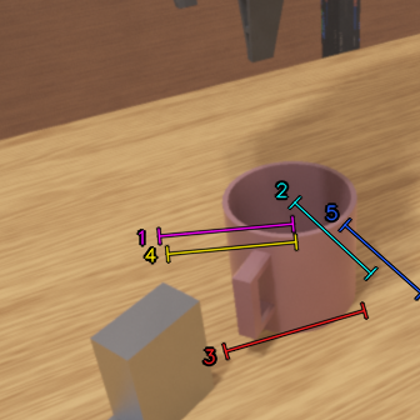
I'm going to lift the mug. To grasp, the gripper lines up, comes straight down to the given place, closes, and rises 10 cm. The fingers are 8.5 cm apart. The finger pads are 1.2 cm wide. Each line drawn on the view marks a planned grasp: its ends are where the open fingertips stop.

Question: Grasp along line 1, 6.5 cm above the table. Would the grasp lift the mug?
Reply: Yes.
